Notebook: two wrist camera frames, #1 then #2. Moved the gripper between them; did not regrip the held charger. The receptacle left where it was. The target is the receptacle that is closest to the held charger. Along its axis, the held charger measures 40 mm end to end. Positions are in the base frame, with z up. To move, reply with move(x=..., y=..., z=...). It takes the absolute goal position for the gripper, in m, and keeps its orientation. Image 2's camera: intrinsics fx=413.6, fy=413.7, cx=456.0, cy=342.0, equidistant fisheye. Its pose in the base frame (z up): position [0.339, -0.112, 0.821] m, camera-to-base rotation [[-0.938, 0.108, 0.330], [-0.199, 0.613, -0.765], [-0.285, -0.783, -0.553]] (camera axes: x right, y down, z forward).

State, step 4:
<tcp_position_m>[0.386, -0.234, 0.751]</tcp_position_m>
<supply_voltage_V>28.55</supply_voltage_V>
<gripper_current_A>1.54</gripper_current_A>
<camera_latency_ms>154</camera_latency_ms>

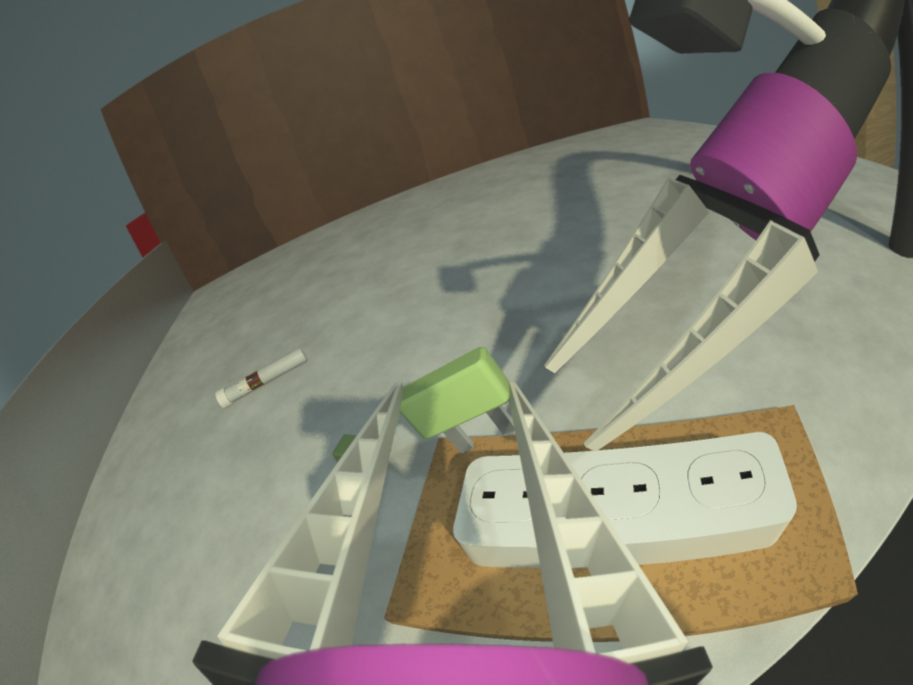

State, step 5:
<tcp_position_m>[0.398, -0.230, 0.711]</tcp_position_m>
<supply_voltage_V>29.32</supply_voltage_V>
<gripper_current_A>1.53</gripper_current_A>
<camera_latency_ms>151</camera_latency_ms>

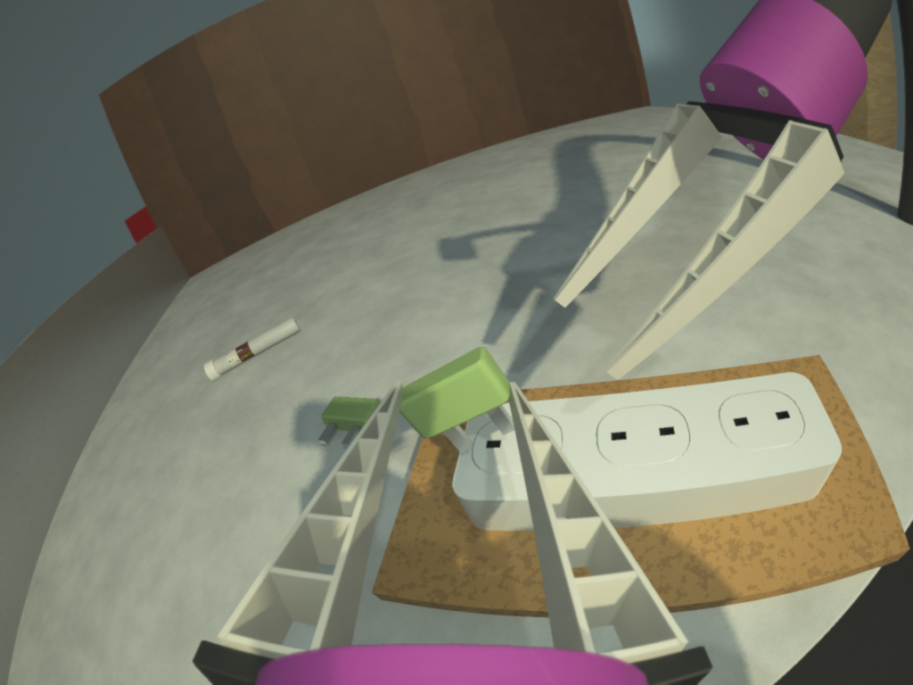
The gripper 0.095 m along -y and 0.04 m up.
move(x=0.398, y=-0.325, z=0.751)
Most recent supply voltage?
29.32 V
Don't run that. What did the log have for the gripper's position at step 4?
[0.386, -0.234, 0.751]
